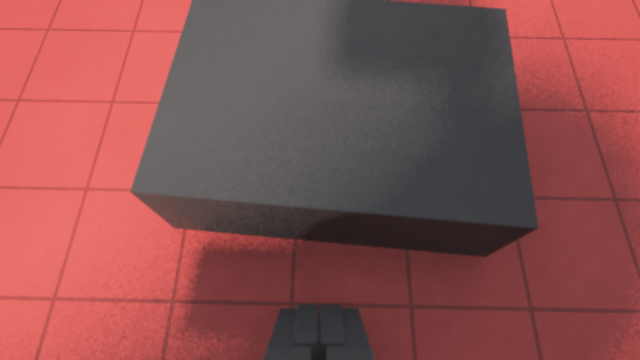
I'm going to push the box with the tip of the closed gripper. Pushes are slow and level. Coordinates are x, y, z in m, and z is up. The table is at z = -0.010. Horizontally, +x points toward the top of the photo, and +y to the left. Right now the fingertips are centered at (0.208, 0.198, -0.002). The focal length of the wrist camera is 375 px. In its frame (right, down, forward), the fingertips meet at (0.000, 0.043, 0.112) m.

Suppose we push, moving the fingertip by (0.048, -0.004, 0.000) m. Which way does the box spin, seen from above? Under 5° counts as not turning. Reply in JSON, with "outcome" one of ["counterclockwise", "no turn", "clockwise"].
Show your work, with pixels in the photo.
The push goes from (319, 324) to (329, 178).
In the photo, it goes mostly up.
The center of mass is at (338, 119). Projected to the push's height, it's at (336, 133).
The push's line passes through the center of mass.
Pushing up, through the center of mass, slides it with almost no turn.
Answer: {"outcome": "no turn"}

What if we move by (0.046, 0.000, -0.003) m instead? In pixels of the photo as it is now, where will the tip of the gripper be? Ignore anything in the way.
(319, 186)

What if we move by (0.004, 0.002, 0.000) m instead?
(313, 309)
